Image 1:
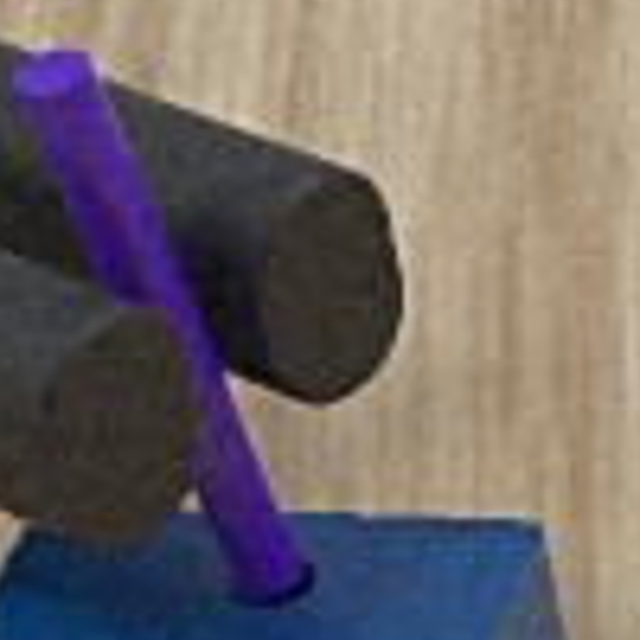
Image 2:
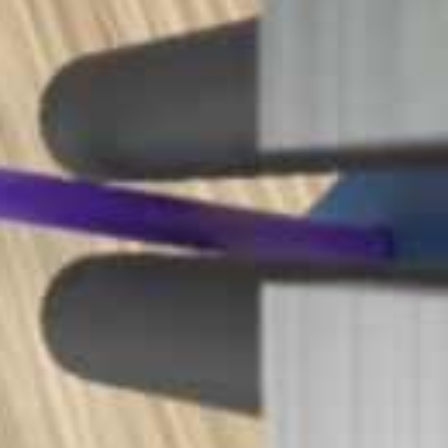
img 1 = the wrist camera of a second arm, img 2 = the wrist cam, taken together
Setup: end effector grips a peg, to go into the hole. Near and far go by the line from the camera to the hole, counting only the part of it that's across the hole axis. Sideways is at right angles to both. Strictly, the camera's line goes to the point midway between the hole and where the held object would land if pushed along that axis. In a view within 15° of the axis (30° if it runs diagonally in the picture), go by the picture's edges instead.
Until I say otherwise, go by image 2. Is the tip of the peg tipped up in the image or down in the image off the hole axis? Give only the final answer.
down
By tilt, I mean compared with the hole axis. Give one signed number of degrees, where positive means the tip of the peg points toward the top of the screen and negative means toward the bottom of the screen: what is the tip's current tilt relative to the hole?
-9
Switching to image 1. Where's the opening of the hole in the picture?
(271, 581)
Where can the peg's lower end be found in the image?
(270, 575)
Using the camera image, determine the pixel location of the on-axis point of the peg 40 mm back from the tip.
(53, 74)
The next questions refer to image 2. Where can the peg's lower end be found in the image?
(372, 253)
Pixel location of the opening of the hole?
(377, 253)
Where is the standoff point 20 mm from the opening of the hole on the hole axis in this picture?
(158, 255)
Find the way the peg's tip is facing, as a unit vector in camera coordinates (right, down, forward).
[0.95, 0.15, 0.27]
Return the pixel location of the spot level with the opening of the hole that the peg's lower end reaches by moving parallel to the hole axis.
(377, 253)
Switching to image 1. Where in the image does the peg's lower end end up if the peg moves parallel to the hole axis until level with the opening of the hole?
(271, 581)
